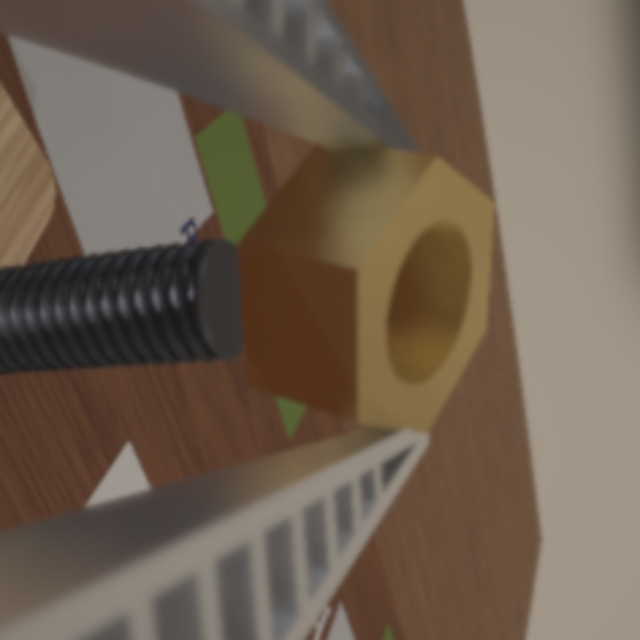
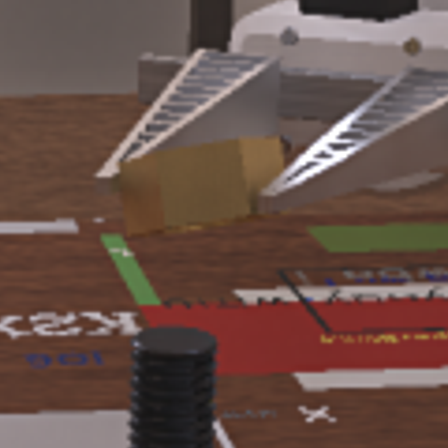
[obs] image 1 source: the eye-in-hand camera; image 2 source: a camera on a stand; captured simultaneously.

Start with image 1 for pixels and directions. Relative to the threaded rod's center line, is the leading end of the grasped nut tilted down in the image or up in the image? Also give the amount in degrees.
14.6 degrees up

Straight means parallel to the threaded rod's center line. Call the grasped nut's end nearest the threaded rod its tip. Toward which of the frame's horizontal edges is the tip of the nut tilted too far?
Toward the top edge

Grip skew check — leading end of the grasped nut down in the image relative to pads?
no

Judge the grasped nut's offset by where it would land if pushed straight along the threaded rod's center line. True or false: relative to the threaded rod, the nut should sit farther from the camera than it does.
True

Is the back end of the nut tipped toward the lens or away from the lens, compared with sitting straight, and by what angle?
Toward the lens, 13.5°

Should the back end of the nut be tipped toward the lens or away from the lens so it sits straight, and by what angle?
Away from the lens, 13.5°

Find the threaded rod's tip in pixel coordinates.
[230, 299]

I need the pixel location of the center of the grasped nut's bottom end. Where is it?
[319, 276]

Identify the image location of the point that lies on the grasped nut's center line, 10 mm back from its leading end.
[383, 291]

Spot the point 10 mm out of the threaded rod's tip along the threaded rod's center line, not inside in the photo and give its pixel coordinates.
[288, 294]

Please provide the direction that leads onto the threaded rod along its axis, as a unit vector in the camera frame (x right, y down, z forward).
[-0.96, 0.01, 0.27]

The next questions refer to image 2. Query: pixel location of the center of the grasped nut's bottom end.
[208, 225]

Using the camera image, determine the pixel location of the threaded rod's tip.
[174, 338]

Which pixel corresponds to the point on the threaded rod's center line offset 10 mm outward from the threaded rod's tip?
[175, 294]

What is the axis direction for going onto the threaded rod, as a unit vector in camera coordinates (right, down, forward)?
[0.00, 0.95, 0.32]

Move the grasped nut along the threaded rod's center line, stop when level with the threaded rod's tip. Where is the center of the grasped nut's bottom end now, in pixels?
[205, 318]

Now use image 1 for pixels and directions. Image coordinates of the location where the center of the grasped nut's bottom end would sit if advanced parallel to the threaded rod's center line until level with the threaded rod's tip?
[176, 288]
